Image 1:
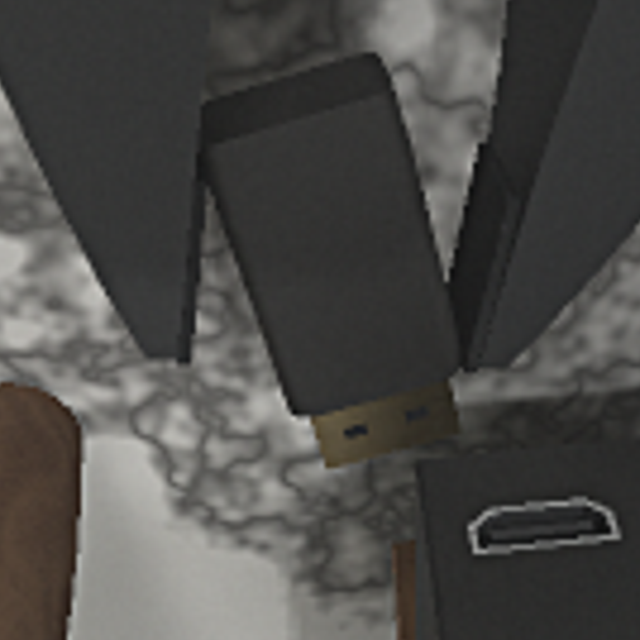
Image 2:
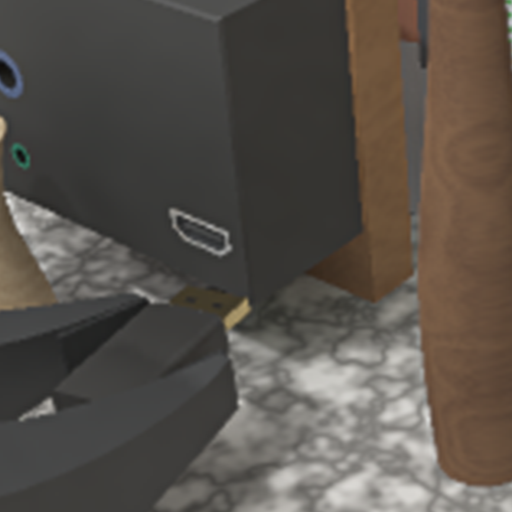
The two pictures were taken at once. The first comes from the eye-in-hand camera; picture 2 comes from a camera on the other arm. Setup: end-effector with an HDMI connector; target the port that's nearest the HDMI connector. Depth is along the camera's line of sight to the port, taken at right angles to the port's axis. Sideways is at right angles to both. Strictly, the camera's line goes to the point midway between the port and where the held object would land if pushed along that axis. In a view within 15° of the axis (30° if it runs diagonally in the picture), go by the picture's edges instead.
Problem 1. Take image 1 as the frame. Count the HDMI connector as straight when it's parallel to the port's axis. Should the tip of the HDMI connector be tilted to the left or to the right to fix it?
The tip should be tilted to the left.

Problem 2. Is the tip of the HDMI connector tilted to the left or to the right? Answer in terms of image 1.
The tip is tilted to the right.

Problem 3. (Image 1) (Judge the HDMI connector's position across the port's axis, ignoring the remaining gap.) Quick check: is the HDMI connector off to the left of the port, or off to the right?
It's off to the left.

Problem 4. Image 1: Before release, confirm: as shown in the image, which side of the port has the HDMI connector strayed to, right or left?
Left

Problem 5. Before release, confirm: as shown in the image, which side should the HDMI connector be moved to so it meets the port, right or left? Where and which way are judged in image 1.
Right

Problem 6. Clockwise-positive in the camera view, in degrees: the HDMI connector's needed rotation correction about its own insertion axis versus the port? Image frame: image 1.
5°
